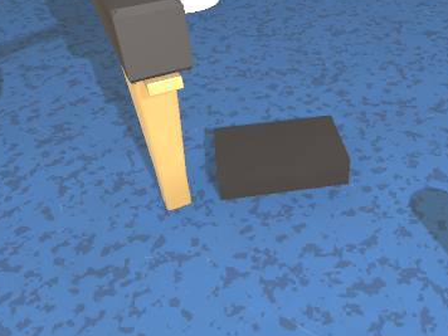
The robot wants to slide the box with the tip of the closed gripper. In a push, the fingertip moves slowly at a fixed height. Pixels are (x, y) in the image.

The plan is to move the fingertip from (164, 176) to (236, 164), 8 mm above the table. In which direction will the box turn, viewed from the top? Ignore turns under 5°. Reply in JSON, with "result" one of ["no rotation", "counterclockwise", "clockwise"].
{"result": "no rotation"}
